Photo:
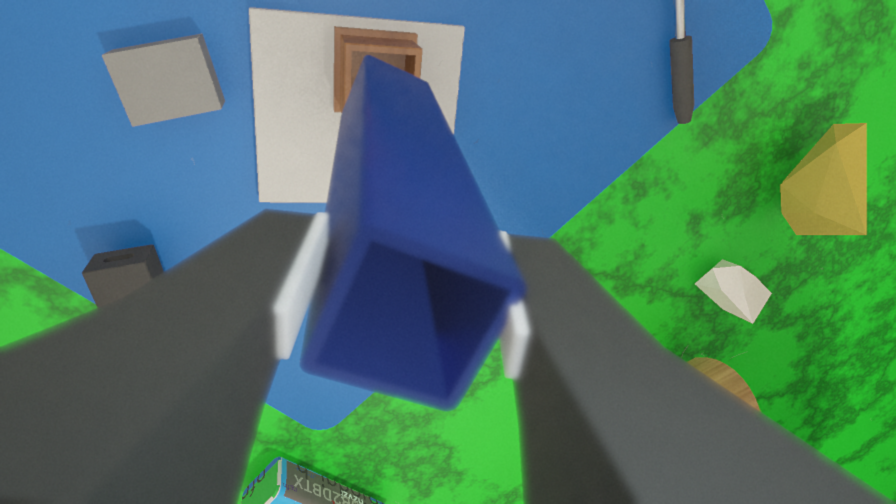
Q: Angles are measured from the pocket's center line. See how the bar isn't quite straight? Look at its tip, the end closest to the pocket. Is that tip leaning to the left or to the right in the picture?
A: Right
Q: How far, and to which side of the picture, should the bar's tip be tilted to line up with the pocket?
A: 6° to the left
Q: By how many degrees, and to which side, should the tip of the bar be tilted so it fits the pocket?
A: 6° to the left
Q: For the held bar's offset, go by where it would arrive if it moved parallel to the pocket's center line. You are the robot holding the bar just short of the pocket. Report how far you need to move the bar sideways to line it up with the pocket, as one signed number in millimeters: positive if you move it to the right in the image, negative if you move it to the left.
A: +2.4 mm
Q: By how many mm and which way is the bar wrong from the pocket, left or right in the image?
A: 2.4 mm left
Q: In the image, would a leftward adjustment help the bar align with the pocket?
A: No
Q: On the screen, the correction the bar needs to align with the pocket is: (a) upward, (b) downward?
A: (b) downward
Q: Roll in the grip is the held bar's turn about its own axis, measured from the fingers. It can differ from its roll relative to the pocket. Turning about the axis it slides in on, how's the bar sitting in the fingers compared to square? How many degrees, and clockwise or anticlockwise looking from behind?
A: 19 degrees clockwise
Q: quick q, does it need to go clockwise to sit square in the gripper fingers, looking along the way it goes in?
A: no
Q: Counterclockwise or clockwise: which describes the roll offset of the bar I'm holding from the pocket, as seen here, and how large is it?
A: Clockwise, 20°.
